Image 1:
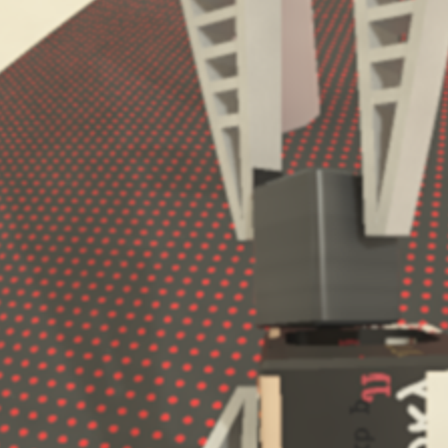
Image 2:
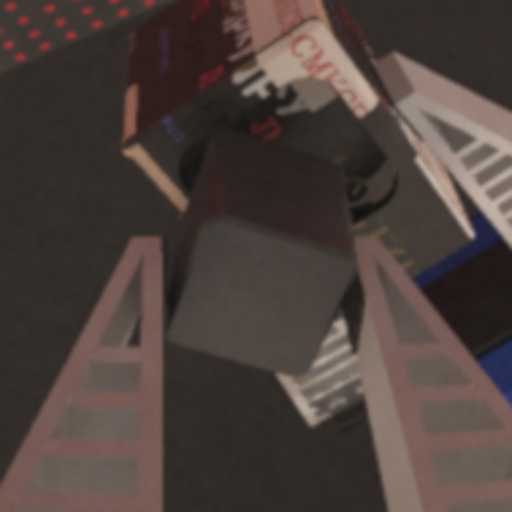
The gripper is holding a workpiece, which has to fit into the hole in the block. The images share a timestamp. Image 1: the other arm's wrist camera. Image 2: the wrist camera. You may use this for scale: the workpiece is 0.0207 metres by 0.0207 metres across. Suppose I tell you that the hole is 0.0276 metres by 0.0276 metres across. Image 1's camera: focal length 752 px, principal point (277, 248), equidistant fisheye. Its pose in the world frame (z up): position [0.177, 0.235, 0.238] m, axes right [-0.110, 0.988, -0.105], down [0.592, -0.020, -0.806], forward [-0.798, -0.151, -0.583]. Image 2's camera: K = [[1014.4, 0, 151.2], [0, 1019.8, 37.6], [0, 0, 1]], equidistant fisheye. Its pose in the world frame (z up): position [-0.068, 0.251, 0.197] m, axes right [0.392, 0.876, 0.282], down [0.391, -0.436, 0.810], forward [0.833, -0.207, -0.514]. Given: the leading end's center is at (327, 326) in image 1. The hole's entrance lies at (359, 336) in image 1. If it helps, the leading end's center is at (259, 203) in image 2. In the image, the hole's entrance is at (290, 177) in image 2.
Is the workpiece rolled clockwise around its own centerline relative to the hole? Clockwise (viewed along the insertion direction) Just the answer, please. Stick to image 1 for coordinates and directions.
No

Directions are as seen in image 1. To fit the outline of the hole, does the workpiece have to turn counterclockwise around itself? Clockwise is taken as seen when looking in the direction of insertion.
No

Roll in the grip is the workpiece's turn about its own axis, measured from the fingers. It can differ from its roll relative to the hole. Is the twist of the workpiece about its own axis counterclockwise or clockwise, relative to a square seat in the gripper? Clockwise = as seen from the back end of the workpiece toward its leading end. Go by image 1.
Clockwise

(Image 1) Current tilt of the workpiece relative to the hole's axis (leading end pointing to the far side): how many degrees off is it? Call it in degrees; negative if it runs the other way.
-8
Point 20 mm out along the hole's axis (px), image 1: (357, 228)
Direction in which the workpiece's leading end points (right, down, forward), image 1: [0.03, 0.99, -0.14]
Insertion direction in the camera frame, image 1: [0.02, 1.00, -0.01]
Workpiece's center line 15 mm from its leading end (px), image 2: (259, 253)
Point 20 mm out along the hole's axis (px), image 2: (306, 257)
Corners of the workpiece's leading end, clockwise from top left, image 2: (219, 128), (341, 167), (296, 272), (179, 236)
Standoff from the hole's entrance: 1.8 mm
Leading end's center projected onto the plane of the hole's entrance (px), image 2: (258, 196)
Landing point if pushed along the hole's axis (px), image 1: (327, 336)
